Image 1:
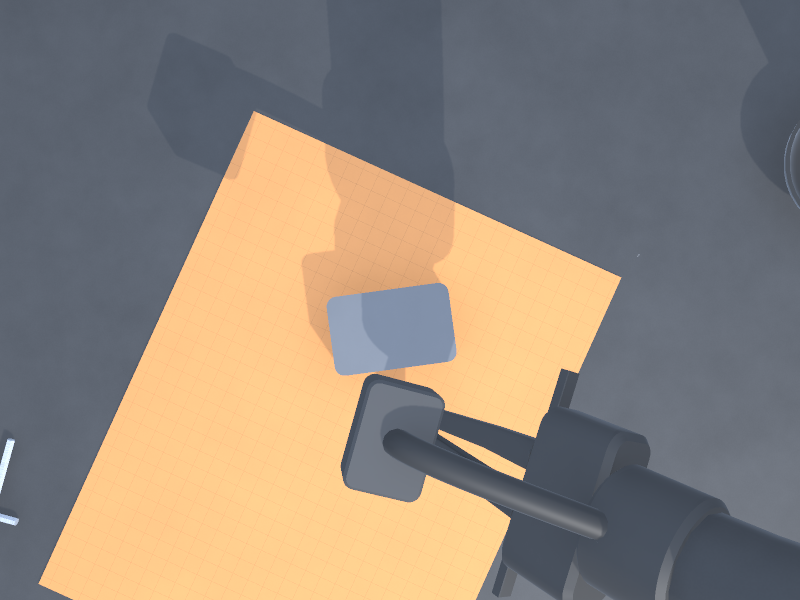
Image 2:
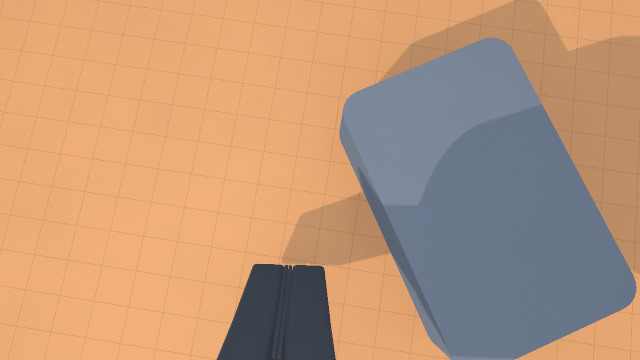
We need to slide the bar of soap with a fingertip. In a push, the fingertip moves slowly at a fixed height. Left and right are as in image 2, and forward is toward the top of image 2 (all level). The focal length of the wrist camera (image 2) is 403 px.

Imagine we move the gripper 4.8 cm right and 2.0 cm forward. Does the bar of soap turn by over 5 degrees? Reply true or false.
false

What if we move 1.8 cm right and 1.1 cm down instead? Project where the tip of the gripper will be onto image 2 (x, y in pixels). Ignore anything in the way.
(344, 275)

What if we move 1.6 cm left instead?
(236, 278)

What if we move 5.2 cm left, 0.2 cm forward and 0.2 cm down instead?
(122, 271)
